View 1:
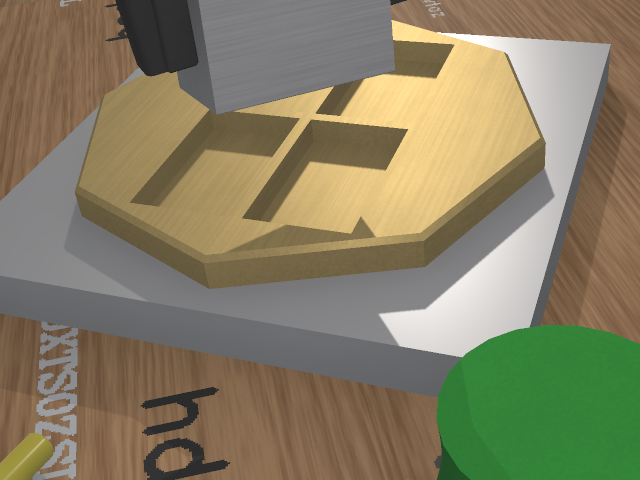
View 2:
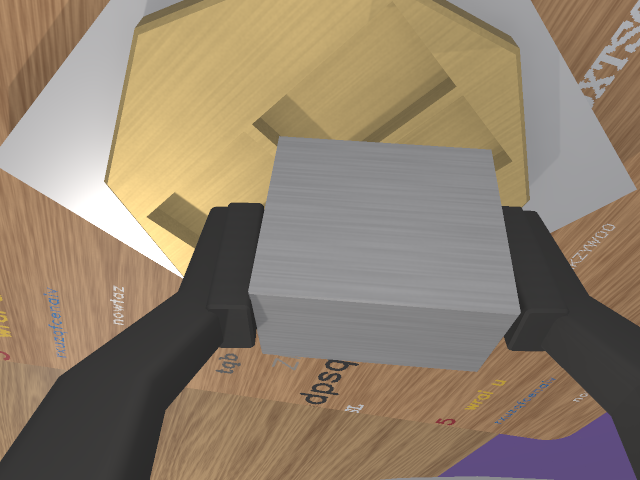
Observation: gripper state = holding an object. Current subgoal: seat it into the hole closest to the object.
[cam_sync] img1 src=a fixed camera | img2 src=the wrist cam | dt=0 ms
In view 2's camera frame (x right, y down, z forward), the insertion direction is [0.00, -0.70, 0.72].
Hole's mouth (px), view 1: [329, 171]
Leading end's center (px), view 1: [286, 80]
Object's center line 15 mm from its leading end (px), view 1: [278, 16]
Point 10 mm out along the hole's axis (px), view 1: [325, 136]
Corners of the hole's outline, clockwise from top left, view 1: [310, 119], [408, 129], [351, 233], [241, 218]
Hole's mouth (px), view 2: [351, 106]
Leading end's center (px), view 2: [377, 183]
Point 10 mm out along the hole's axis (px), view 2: [352, 126]
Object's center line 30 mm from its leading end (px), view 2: [375, 298]
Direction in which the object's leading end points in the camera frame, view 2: [0.09, -0.80, 0.59]
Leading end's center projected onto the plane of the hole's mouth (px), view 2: [370, 127]
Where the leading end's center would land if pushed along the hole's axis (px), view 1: [297, 167]

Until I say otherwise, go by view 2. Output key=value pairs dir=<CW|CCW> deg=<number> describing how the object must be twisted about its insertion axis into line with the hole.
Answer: dir=CCW deg=42.9

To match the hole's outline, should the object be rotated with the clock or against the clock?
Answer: against

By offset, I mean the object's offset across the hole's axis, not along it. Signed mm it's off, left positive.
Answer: -4.4 mm

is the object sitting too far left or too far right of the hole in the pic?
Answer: too far right

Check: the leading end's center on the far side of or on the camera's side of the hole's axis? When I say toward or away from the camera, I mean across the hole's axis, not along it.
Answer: Far side

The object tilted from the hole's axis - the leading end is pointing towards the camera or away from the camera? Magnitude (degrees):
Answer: Towards, 8.9°

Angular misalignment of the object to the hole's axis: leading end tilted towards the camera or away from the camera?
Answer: Towards
